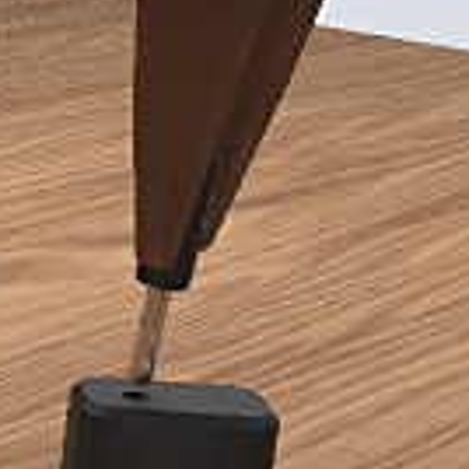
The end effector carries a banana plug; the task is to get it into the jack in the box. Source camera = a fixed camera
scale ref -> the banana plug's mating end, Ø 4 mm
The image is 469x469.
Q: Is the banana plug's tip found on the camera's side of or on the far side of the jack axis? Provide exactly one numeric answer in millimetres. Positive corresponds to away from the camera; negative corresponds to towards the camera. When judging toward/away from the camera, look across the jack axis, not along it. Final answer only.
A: 2.0
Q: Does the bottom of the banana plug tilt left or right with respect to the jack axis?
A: Left
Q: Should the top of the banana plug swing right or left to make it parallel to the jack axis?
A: Left
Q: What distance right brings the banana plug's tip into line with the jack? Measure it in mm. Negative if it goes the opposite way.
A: -0.2
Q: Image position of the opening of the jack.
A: (135, 396)
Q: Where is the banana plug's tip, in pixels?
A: (138, 383)
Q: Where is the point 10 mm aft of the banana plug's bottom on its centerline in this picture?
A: (151, 326)
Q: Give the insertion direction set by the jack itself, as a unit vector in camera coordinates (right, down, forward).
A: [-0.07, 0.95, 0.29]
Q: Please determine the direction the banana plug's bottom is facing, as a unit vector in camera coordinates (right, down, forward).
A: [-0.15, 0.91, 0.38]
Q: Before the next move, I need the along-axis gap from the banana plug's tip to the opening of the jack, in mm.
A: 1.7
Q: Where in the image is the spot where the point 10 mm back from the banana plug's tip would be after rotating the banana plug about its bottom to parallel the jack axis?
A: (145, 324)
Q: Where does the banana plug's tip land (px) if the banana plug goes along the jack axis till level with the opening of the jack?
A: (136, 393)
